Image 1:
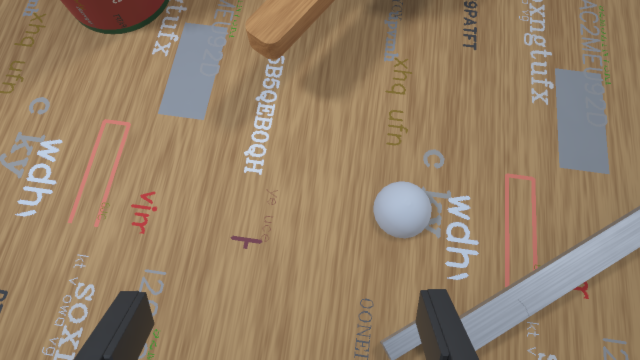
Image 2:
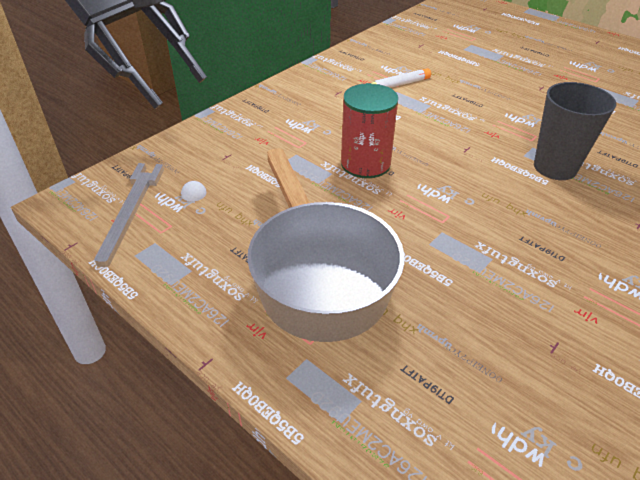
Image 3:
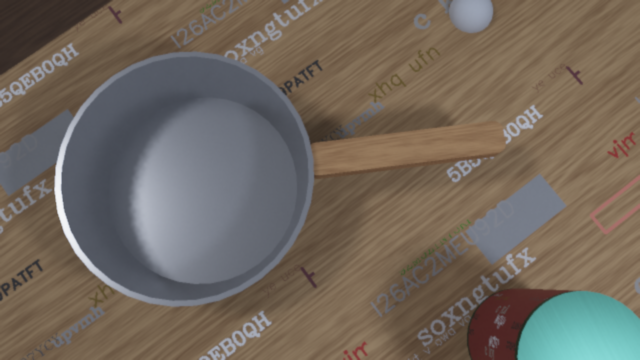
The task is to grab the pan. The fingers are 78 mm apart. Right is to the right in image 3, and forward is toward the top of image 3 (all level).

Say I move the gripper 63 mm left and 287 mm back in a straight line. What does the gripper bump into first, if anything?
The can
